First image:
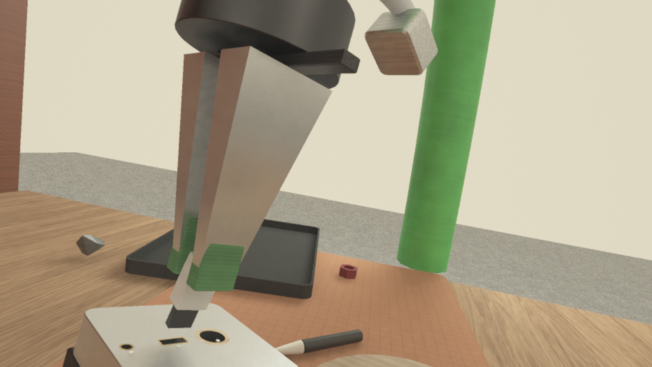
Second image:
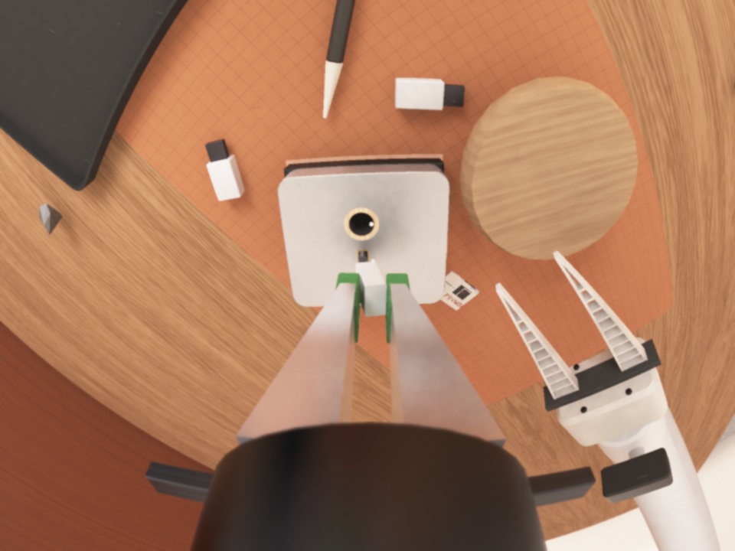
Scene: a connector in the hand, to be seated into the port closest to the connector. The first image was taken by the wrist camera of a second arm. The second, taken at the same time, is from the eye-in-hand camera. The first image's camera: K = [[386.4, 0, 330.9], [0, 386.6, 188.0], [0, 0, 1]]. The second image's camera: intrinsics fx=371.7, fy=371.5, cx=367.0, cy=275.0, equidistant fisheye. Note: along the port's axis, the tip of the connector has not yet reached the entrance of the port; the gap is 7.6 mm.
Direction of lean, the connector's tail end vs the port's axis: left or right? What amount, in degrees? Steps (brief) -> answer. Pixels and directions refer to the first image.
Tip at (178, 325)
10 mm back along its center line: (186, 307)
If it were straight, that would be at (183, 305)
The difference has a component of 3.0 px right
At about 2.15 px/mm, that's 3.0 / 2.15 = 1.4 mm
Its tail end leans asin(1.4 / 10) = 8° that way, so its tip points left
Answer: Right, 8 deg

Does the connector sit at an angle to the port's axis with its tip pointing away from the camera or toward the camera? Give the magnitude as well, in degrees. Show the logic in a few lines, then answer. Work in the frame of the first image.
Tip at (178, 325)
10 mm back along its center line: (186, 307)
If it were straight, that would be at (183, 305)
The difference has a component of 1.1 px toward the camera
At about 0.79 px/mm, that's 1.1 / 0.79 = 1.4 mm
Its tail end leans asin(1.4 / 10) = 8° that way, so its tip points away from the camera
Answer: Away, 8 deg

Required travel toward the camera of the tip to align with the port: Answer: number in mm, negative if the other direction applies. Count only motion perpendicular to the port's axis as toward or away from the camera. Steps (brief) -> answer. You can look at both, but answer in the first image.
The first image: tip at (178, 325), port at (173, 341)
The second image: tip at (362, 266), port at (363, 261)
Let g be the gap along the axis, d the offset away from the first image's camera, and s the offset to the right in the first image
s ≈ 0.2 mm
In the first image it looks 7.2 mm out along the axis: 0.9 g + 0.43 d = 7.2
In the second image it looks -0.6 mm across the axis (right is positive): -0.9 d + 0.44 s = -0.6
Solving: g = 7.6 mm, d = 0.8 mm
Answer: 0.8

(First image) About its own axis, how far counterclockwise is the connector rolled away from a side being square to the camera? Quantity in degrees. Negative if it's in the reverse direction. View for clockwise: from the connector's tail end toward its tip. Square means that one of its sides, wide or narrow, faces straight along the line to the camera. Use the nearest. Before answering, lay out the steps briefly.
Across its tip, its midline runs from (166, 325) to (189, 325)
Square to the camera, that would run from (166, 321) to (189, 329)
So it's rolled about 34° counterclockwise
Answer: 34

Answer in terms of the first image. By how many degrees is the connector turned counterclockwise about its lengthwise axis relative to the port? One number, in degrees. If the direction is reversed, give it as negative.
-2

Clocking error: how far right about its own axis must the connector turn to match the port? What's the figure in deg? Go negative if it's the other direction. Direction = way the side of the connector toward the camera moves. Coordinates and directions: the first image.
2

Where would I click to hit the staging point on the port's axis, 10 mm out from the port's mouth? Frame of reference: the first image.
(178, 321)

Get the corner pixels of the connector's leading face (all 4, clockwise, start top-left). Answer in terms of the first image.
(164, 322), (187, 322), (191, 328), (167, 328)

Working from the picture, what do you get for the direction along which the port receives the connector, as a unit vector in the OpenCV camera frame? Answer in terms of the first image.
[-0.27, 0.96, 0.00]

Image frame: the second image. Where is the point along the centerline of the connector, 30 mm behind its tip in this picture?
(372, 293)

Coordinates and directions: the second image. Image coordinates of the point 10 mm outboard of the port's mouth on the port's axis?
(362, 269)

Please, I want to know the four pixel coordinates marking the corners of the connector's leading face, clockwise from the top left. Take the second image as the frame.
(357, 256), (366, 256), (366, 276), (357, 277)

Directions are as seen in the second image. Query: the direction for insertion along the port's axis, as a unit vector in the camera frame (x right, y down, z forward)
[0.02, -0.48, 0.88]

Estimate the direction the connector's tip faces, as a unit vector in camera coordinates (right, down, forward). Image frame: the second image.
[-0.18, -0.43, 0.89]

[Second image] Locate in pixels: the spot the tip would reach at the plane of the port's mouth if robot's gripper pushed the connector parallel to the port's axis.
(362, 260)

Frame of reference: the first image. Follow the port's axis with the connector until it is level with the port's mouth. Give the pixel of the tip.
(173, 340)

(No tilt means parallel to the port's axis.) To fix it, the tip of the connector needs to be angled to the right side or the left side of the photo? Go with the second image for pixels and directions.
It needs to be angled to the right side.

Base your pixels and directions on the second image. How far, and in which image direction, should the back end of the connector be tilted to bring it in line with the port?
11° to the left

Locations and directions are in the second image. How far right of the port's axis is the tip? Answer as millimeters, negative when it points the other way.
-0.6
